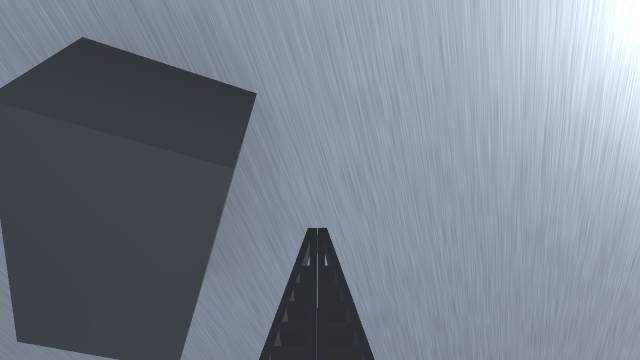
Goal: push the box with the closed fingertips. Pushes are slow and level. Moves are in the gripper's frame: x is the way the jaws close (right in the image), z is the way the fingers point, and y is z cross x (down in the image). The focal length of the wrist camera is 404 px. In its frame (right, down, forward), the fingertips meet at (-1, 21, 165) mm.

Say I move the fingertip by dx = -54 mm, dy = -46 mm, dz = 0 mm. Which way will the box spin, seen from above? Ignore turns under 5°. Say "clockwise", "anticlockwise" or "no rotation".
anticlockwise
